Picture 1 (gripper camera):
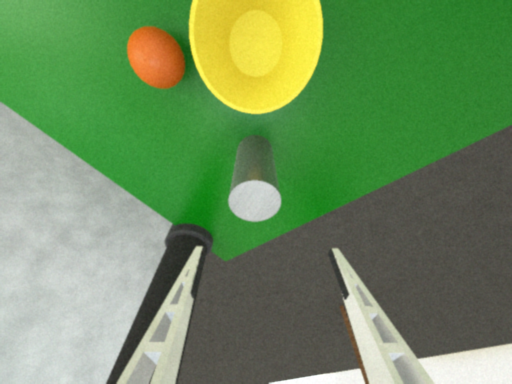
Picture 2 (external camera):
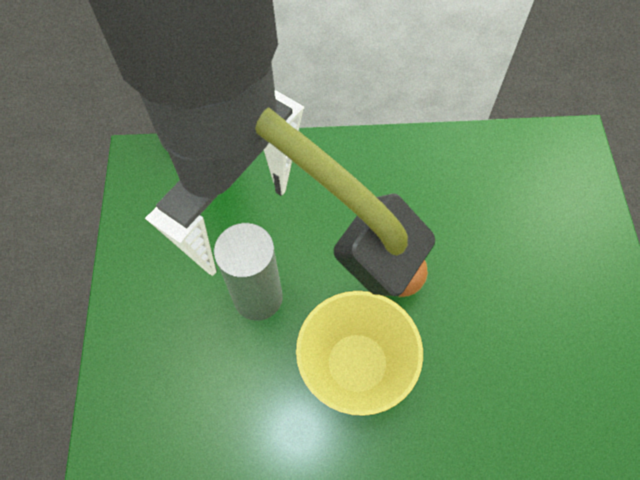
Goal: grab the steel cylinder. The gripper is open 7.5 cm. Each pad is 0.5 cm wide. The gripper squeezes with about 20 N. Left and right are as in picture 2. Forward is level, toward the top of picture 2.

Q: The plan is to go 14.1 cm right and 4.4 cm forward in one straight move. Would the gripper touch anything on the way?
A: No
